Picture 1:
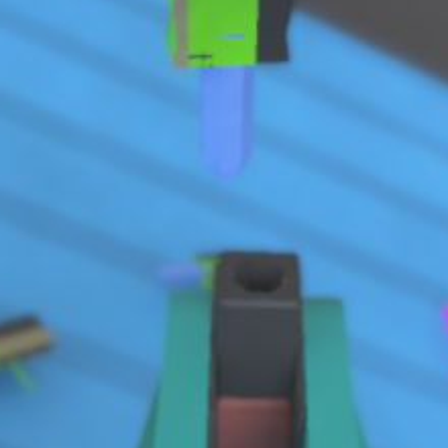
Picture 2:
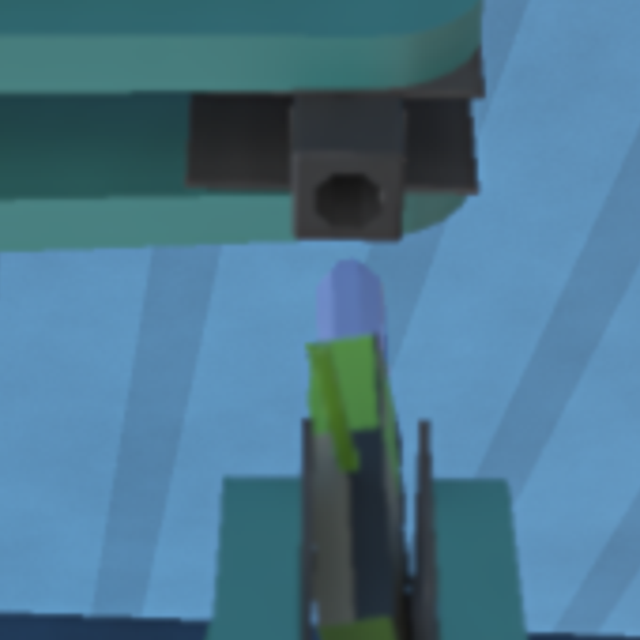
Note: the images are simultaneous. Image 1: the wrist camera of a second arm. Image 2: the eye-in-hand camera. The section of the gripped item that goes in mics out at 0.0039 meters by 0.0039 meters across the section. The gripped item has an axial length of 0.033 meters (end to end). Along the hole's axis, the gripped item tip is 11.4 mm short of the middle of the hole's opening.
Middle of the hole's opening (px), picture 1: (259, 275)
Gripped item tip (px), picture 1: (226, 171)
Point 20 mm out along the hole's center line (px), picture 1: (269, 83)
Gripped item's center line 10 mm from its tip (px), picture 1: (227, 65)
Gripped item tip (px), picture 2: (349, 272)
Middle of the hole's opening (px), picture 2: (348, 200)
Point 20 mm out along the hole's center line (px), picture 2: (350, 406)
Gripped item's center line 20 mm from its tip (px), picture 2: (360, 500)
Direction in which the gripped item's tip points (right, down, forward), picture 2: [-0.12, -0.71, 0.70]
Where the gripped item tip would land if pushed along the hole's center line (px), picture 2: (348, 161)
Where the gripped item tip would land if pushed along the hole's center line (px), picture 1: (223, 274)
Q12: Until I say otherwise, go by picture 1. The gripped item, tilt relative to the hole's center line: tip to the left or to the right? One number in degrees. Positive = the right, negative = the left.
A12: 0
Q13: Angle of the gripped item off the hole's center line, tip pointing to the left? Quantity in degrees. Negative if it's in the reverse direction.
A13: 0
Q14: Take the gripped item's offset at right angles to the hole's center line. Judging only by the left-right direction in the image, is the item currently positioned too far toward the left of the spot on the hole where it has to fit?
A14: Yes
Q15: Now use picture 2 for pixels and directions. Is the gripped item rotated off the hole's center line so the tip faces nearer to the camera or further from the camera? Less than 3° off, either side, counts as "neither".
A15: neither
